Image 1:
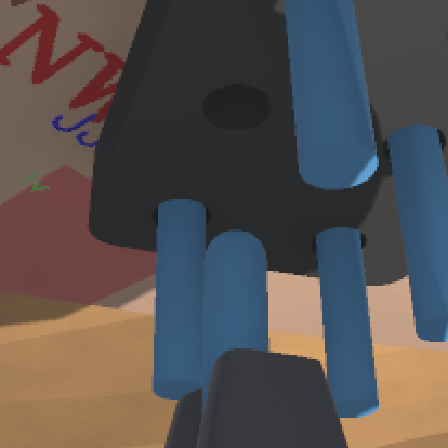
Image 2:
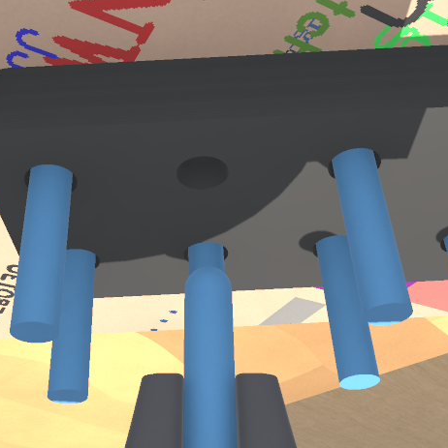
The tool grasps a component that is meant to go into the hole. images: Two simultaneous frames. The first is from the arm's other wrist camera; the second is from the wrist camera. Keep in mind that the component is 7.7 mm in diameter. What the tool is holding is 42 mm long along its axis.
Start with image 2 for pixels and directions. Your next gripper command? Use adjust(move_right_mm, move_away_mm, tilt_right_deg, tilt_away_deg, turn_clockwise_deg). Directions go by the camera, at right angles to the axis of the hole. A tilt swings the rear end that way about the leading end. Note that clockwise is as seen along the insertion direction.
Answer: adjust(0.0, 0.7, 2, 0, 0)
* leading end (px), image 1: (235, 234)
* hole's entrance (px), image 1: (237, 108)
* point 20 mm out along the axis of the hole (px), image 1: (240, 227)
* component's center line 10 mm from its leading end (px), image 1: (235, 306)
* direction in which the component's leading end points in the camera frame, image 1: [0.00, -0.81, 0.58]
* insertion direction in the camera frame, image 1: [-0.02, -0.79, 0.61]
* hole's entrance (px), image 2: (202, 173)
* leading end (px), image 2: (208, 270)
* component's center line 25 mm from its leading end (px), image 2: (209, 418)
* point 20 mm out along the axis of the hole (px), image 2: (207, 266)
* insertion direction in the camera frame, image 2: [-0.04, -0.81, 0.58]
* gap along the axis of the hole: 21.2 mm
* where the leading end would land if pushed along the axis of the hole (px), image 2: (202, 171)
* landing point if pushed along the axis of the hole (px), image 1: (232, 107)
